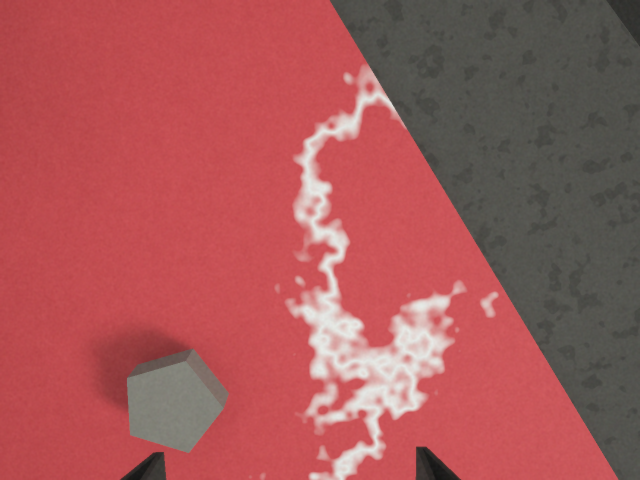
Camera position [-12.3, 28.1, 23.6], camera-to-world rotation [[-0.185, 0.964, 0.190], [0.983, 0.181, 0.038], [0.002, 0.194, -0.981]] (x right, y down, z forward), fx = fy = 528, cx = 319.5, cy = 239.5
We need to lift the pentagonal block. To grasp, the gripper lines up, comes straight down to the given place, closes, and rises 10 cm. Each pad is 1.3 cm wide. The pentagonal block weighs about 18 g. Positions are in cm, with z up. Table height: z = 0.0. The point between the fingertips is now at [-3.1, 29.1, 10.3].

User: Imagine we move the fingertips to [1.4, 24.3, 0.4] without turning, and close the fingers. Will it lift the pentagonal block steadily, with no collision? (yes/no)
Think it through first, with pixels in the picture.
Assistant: Open fingertips: [114, 408] and [261, 405]
Their height above the table: 0.4 cm
Way in: clear.
The fingers overlap it by 1.0 cm from their tips.
Width at the pads: 4.2 cm
Once gripped, the pads press on it head-on.
Weight: about 18 g
Center of mass: [175, 399], 0.6 cm horizontally from the middle of where it's gripped
The pads can hold that.
Answer: yes
